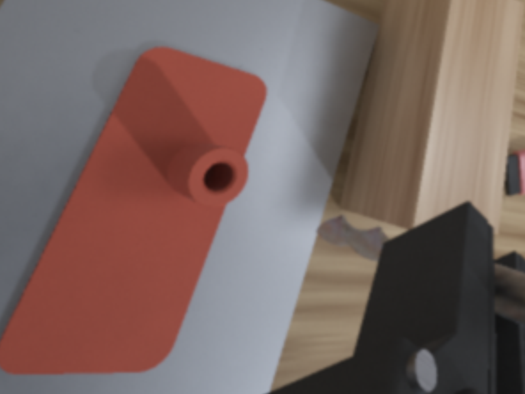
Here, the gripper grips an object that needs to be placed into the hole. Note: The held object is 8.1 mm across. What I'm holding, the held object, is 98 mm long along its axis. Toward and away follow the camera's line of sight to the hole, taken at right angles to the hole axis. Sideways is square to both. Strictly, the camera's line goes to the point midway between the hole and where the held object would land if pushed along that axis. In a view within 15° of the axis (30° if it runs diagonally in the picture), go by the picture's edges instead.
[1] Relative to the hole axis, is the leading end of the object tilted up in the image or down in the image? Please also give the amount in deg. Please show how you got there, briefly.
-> Leading end at (328, 225)
50 mm back along its center line: (427, 262)
If it were straight, that would be at (427, 262)
The difference has a component of 0.0 px down in the image
At about 4.96 px/mm, that's 0.0 / 4.96 = 0.0 mm
Its rear end leans asin(0.0 / 50) = 0° that way
=> 0°

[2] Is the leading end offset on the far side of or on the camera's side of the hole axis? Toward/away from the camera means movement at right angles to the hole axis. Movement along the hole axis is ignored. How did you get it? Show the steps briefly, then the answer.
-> Leading end at (328, 225), hole at (219, 176)
Gap along the axis ≈ 43.8 mm
Pushed straight in, it lands at (273, 205)
Its miss has a component of 61.4 px away from the camera
Scale that way ≈ 2.76 px/mm
Offset = 61.4 / 2.76 = 22.2 mm
=> far side

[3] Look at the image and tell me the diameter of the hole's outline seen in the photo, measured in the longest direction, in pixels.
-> 33

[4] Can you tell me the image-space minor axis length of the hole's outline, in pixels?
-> 27

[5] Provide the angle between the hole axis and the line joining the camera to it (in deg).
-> 18

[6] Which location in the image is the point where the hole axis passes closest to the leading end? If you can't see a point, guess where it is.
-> (266, 192)
